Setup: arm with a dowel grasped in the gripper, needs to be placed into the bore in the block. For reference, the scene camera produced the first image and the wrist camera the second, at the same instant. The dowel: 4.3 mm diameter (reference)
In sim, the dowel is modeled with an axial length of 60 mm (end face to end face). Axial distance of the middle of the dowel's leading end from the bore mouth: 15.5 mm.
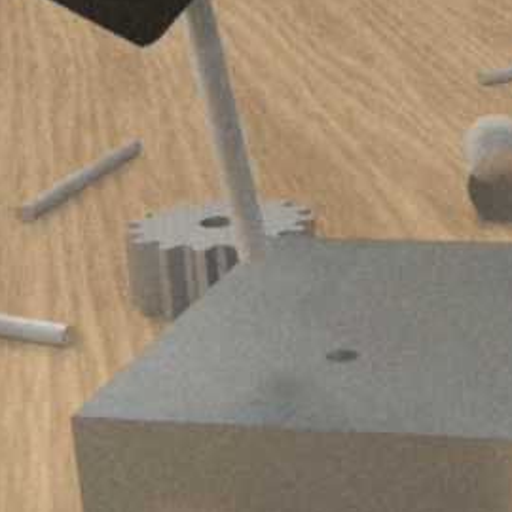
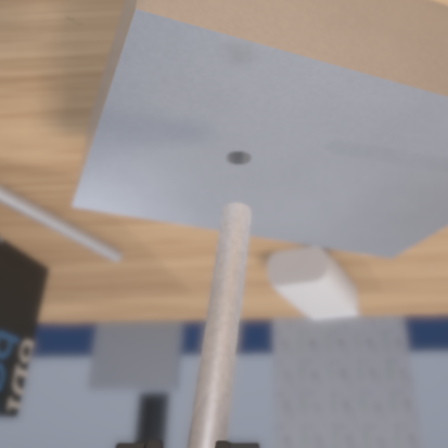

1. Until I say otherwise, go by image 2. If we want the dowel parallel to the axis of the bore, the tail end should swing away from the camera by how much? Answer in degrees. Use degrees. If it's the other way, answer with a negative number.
8
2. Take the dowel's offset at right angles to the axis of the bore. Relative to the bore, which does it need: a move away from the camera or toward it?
away
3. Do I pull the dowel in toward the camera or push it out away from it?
Push it out away from the camera, 11 mm.
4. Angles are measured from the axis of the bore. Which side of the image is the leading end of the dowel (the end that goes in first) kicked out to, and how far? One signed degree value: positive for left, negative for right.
-5°
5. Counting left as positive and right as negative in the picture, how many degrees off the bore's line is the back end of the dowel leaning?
5°
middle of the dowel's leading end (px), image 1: x=254, y=254
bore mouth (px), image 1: x=342, y=355
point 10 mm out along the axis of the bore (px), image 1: x=337, y=286
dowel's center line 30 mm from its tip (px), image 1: x=202, y=40
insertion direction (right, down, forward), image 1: [0.04, 0.94, 0.35]
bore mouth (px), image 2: x=238, y=158
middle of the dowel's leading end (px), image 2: x=237, y=210
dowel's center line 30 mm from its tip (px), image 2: x=207, y=437
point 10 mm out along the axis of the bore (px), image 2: x=237, y=208
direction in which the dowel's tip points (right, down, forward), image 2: [0.09, -0.73, 0.67]
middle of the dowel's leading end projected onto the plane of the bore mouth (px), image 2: x=238, y=123
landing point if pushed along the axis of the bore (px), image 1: x=263, y=362
